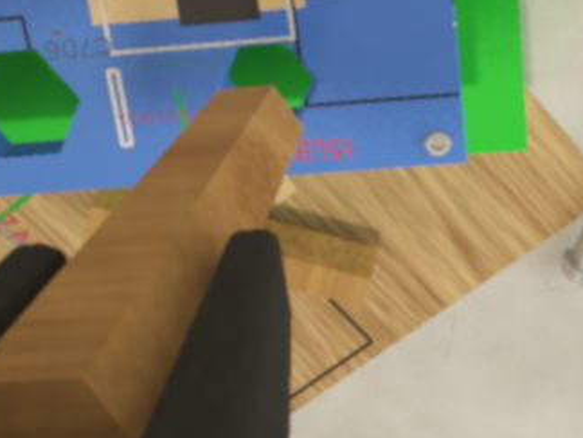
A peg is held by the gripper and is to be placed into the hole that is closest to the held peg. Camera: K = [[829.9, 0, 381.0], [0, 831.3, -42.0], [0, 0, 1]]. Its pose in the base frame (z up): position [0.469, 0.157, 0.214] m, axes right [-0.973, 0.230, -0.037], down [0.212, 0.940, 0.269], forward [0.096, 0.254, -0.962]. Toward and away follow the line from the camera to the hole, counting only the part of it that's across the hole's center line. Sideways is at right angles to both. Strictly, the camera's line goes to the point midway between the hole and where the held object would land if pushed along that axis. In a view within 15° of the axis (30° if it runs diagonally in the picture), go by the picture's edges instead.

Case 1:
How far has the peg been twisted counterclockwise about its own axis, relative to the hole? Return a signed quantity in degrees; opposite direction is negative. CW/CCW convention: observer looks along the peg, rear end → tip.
0
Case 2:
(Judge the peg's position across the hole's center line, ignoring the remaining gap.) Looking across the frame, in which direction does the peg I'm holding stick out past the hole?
To the right.
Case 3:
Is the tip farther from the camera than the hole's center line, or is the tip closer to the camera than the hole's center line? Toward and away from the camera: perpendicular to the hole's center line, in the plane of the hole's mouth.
Closer
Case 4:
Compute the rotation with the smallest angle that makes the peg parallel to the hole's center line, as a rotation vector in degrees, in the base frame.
[-9, 1, 0]
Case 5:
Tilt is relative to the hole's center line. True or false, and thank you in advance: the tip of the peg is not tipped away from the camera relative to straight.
False
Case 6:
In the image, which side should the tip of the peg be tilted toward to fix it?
Left
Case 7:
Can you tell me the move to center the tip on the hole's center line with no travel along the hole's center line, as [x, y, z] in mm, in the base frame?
[1.6, 1.1, 0.0]
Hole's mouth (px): (266, 85)
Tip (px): (251, 133)
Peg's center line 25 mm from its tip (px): (214, 191)
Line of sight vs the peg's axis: 22°
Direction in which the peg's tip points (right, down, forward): [0.05, -0.12, 0.99]
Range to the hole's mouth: 16.8 cm
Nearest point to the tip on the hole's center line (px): (243, 140)
